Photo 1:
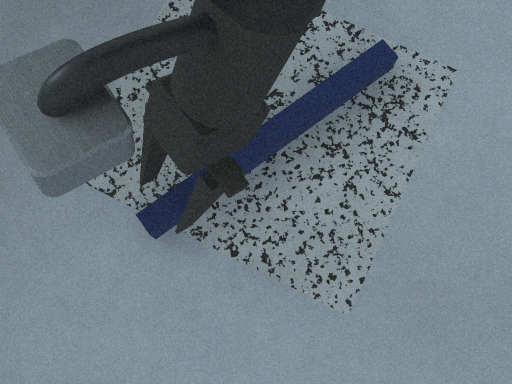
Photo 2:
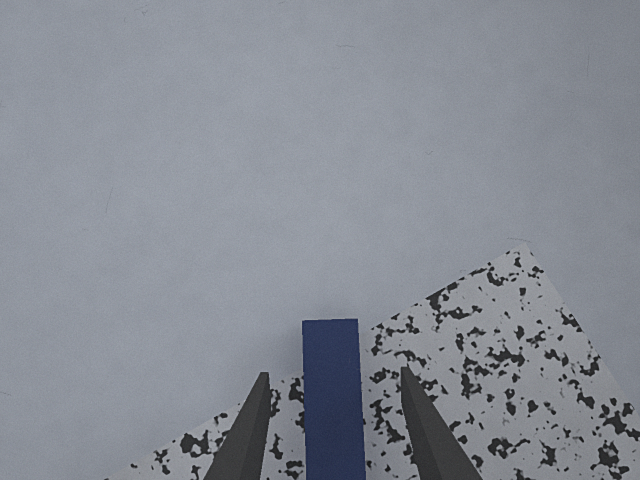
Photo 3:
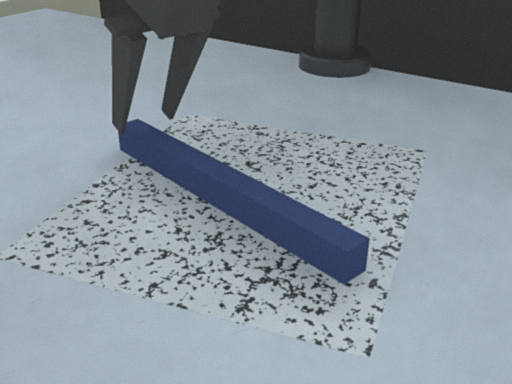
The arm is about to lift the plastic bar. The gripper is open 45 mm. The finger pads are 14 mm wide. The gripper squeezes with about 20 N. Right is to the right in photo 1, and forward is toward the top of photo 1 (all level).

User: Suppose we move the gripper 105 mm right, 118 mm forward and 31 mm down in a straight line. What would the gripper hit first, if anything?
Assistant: The plastic bar
